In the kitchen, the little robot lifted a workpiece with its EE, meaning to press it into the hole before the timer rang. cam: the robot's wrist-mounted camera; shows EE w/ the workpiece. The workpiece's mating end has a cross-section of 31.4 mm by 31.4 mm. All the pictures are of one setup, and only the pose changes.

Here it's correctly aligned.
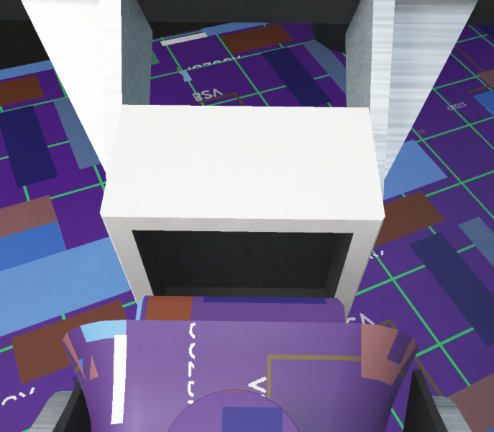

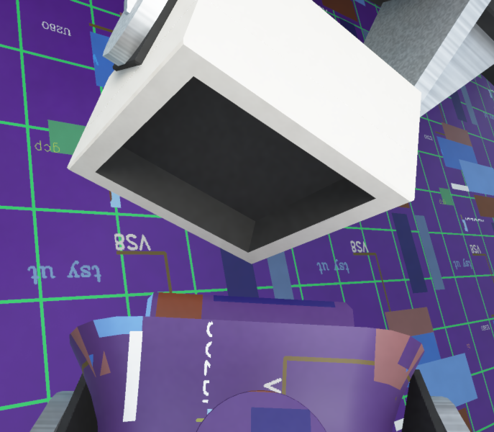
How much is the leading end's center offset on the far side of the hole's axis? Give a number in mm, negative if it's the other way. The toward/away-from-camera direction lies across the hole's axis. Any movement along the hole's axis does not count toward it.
14
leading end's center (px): [243, 333]
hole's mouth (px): [227, 184]

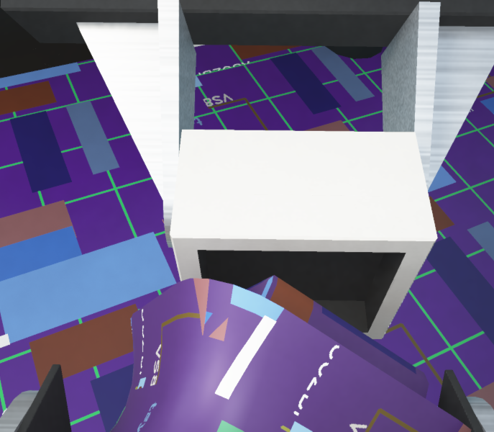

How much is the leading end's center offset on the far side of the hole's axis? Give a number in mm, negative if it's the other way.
-7
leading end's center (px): [301, 339]
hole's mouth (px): [294, 296]

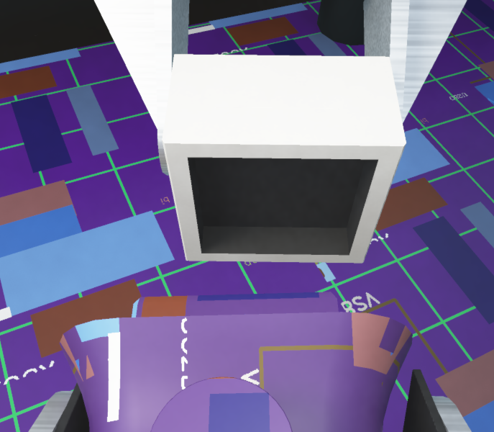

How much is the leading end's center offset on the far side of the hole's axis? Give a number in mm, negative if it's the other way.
-4
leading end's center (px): [241, 333]
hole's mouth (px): [278, 212]

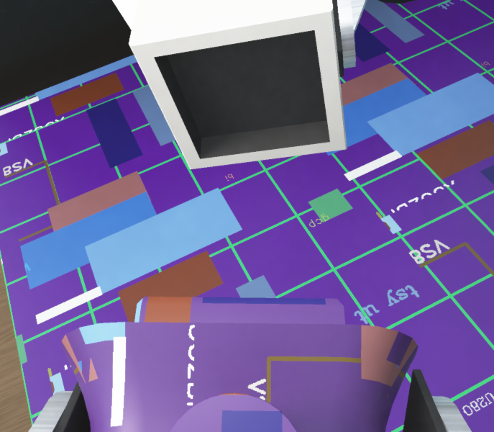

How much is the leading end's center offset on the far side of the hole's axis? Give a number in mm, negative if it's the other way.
-2
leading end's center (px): [241, 333]
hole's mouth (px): [249, 103]

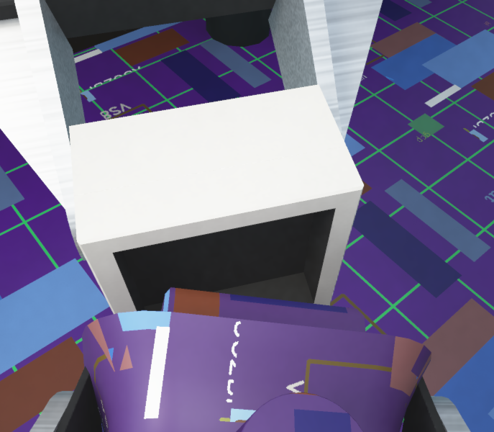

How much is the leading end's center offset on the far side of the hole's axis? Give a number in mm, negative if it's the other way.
2
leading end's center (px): [245, 333]
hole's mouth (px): [230, 282]

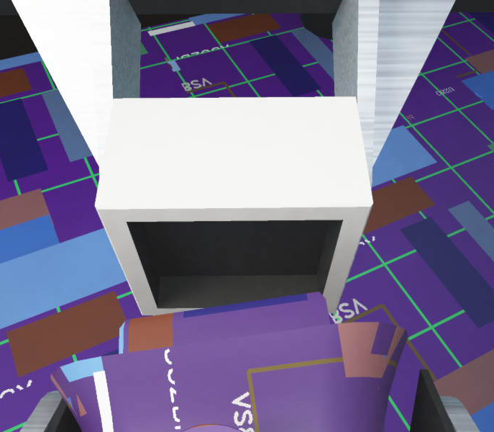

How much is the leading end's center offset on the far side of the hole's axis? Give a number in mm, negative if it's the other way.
-2
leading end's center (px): [237, 333]
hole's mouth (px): [237, 270]

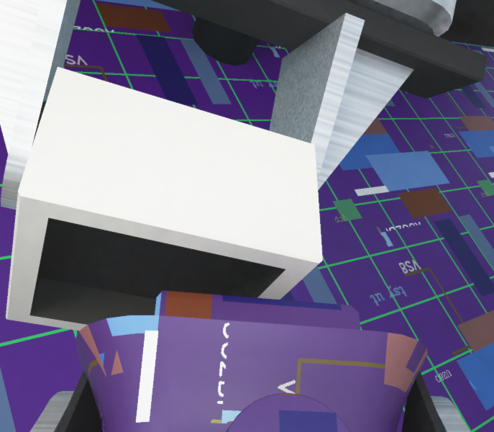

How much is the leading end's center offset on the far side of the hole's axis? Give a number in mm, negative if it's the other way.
5
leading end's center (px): [243, 333]
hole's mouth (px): [146, 294]
